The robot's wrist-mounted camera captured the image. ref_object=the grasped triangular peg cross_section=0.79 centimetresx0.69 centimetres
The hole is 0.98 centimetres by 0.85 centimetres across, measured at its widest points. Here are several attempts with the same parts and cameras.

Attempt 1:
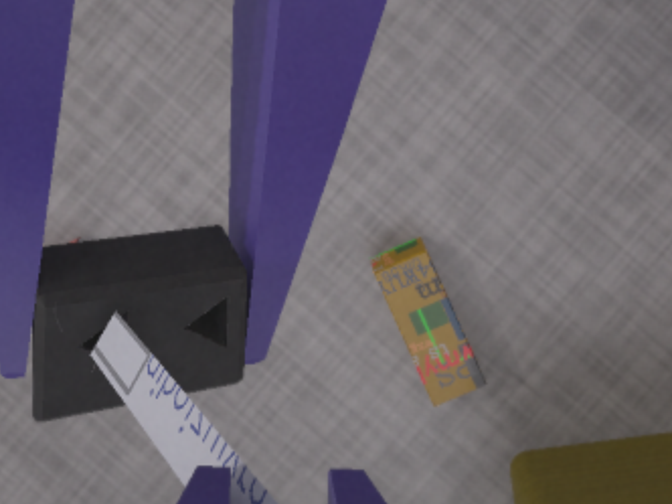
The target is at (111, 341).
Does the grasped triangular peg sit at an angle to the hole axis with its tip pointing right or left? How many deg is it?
left, 18 degrees

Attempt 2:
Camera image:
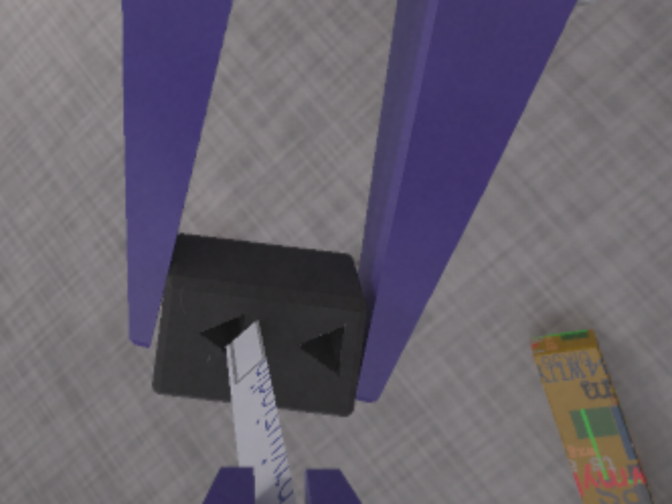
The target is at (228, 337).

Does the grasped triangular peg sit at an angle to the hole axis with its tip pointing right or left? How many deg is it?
left, 5 degrees

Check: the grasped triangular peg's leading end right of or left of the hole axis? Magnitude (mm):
right, 4.1 mm

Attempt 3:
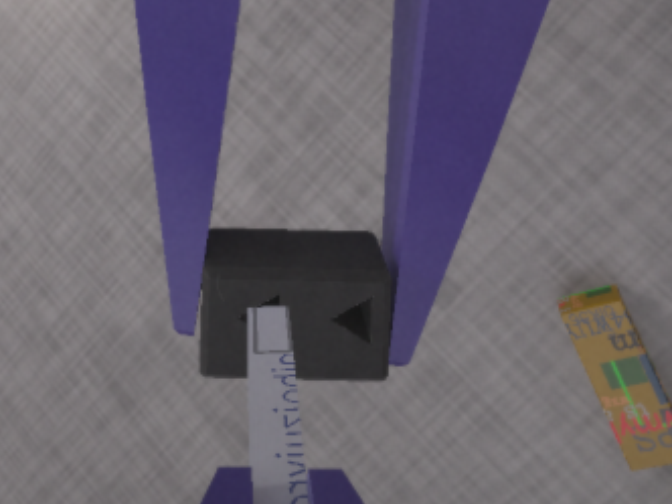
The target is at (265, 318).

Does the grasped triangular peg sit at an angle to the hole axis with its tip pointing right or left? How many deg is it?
0 degrees

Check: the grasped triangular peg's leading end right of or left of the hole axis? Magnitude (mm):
right, 0.6 mm

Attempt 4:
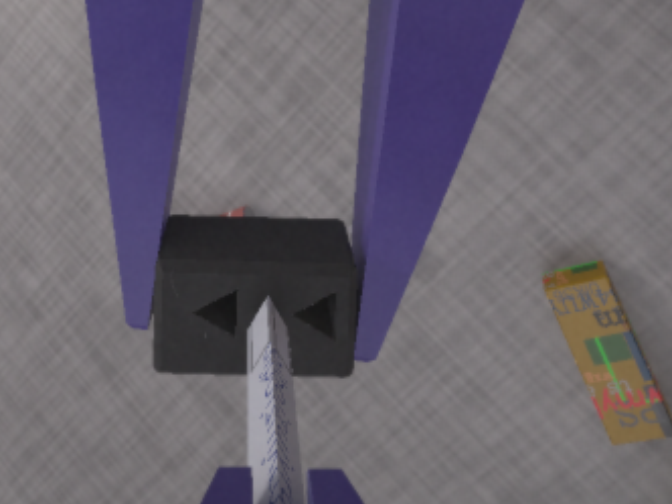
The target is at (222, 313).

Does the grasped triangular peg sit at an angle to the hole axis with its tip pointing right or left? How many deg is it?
0 degrees

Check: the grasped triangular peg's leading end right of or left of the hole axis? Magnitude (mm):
right, 9.0 mm

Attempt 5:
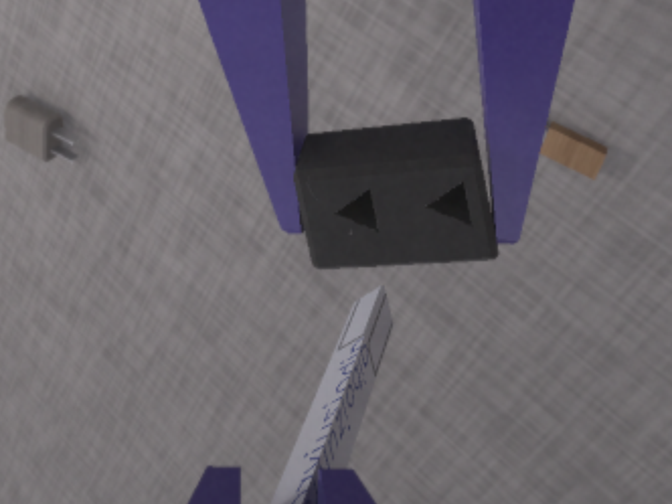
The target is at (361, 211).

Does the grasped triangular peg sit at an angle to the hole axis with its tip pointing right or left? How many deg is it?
right, 11 degrees

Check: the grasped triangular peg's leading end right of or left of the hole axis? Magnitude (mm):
right, 4.7 mm
